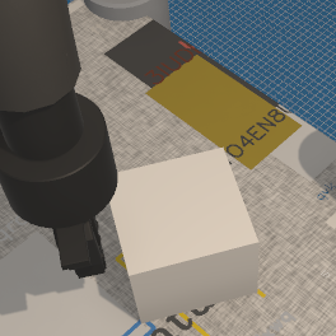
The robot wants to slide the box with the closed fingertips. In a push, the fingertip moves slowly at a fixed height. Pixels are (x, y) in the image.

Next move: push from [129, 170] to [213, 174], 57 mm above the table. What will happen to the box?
It slides, and turns clockwise by about 15° (seen from above).
